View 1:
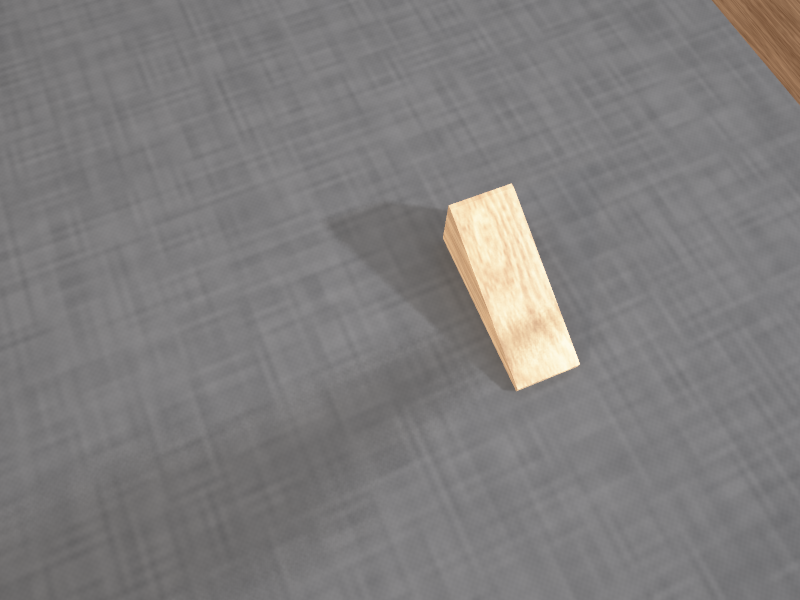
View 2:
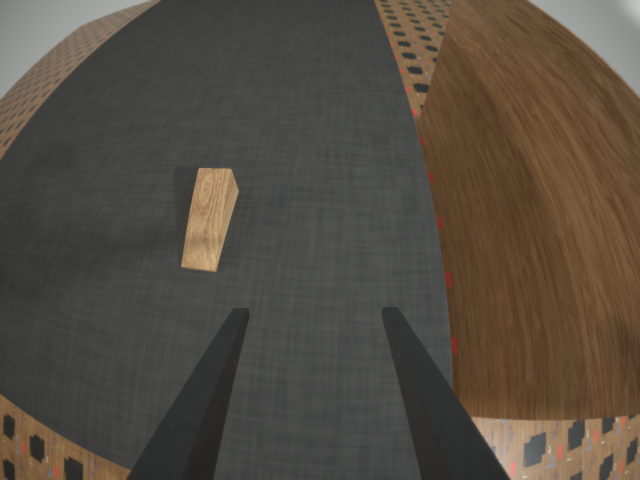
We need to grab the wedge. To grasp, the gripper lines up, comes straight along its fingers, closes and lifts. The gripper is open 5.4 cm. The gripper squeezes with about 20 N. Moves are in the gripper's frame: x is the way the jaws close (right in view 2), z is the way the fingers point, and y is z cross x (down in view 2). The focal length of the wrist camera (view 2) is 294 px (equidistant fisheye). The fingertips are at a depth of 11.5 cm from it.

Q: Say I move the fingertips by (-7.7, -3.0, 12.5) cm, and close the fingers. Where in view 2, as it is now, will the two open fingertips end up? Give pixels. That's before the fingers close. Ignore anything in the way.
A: (186, 186) and (250, 183)

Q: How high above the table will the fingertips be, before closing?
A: 1.8 cm

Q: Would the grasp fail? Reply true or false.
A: false
